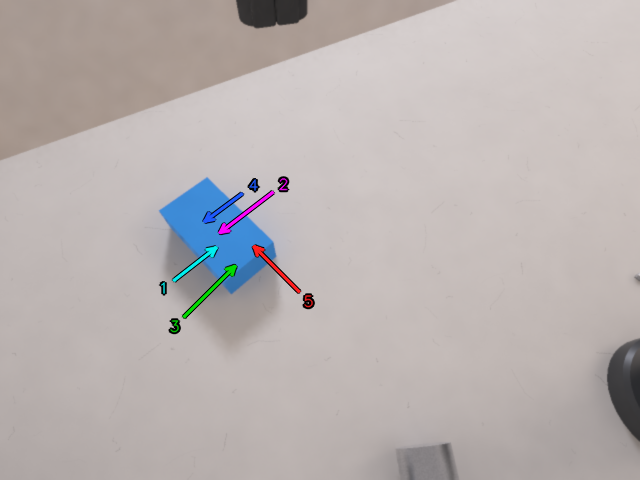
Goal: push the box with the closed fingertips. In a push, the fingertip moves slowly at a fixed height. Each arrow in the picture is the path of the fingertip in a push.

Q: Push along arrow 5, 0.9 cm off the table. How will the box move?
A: It slides, and turns counterclockwise by about 10° (seen from above).
